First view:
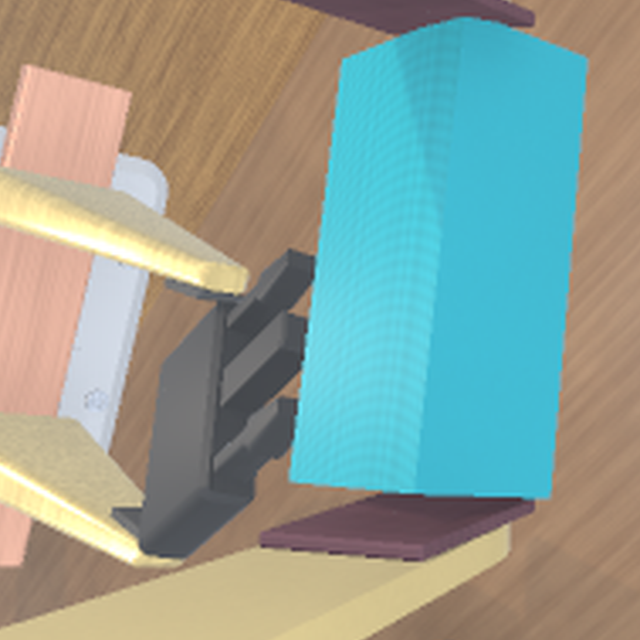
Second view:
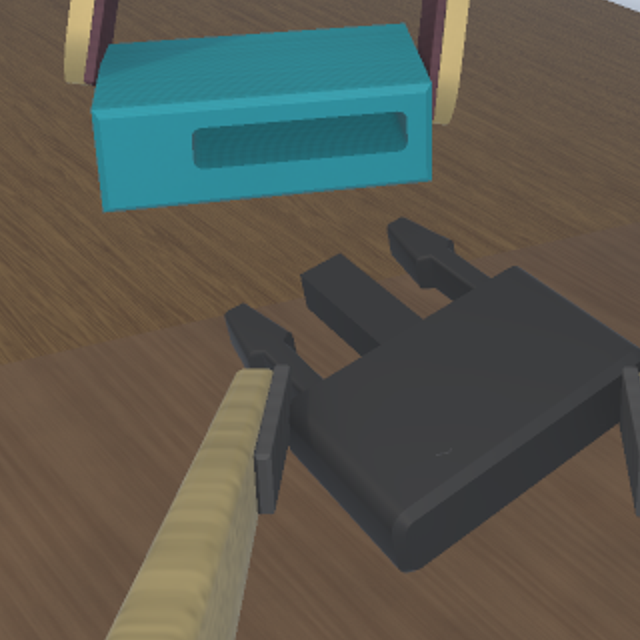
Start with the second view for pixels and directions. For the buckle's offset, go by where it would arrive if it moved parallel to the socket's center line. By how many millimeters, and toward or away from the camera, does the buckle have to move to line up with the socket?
6.4 mm toward the camera.
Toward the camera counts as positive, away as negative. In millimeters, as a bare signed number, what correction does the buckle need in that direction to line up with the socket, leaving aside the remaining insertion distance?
6.4
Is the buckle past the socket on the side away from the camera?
Yes
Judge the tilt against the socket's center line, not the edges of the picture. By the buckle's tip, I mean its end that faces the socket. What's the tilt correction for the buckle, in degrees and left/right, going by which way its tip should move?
26° right
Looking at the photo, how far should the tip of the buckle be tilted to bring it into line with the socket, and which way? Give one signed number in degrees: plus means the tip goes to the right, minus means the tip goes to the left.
26°
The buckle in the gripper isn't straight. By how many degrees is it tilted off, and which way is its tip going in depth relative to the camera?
3°, tip toward the camera
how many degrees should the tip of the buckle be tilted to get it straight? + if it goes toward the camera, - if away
-3°
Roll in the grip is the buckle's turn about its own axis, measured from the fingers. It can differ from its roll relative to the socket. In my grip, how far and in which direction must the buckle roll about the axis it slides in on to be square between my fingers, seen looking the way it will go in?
9° clockwise
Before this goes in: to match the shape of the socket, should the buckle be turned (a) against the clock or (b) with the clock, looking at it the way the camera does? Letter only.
b
